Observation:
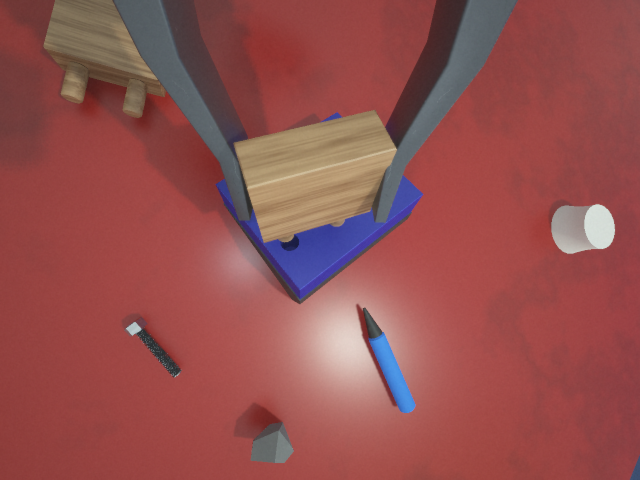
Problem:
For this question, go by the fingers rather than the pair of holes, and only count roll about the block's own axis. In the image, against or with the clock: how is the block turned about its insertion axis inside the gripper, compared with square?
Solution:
against the clock

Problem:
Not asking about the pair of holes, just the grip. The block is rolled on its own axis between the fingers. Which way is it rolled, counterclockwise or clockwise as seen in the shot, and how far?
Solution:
Counterclockwise, 19.9°

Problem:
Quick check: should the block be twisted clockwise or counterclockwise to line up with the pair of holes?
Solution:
counterclockwise

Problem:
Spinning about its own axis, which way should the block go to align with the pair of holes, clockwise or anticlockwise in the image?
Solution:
It should go anticlockwise.
